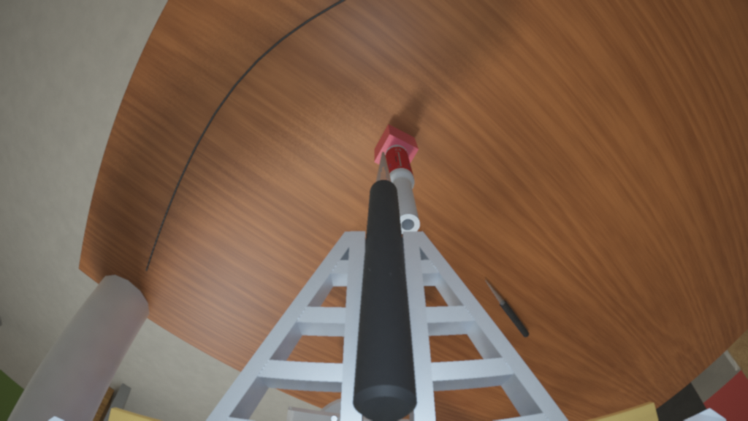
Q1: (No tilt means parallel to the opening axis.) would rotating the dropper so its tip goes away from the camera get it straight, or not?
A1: no
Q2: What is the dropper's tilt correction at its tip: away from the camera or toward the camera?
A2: The tip needs 4° toward the camera.
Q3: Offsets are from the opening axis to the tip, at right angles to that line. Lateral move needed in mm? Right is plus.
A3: 6.8 mm
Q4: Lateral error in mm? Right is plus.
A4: -6.8 mm
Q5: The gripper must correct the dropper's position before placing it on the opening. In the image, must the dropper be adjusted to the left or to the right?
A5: To the right
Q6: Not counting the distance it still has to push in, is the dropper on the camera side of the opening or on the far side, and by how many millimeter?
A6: On the camera side, 40.9 mm.
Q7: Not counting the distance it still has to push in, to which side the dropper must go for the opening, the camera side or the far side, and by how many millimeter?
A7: To the far side, 40.9 mm.
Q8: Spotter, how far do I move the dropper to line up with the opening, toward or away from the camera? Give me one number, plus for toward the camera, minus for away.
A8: -40.9 mm
